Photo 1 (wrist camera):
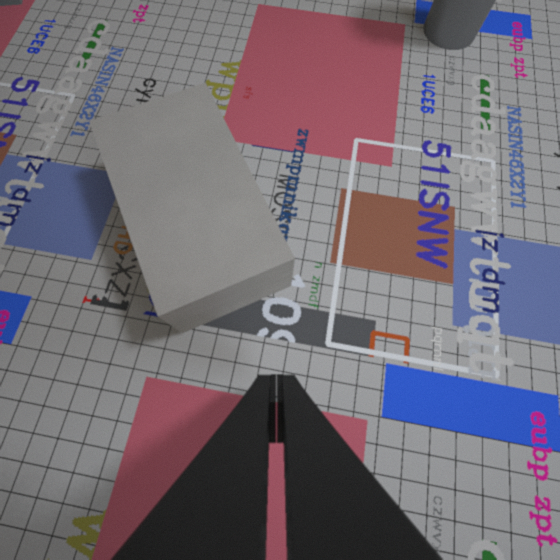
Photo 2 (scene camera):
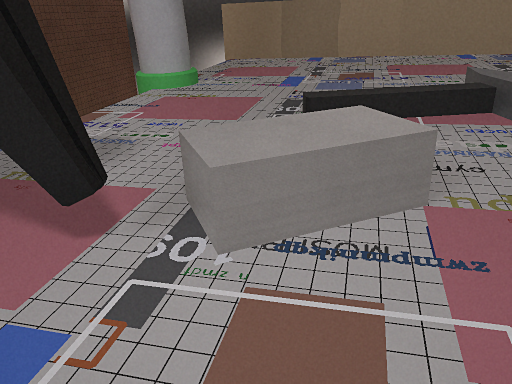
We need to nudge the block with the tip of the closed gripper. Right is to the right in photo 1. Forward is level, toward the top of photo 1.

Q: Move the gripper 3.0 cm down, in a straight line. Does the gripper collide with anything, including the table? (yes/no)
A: yes
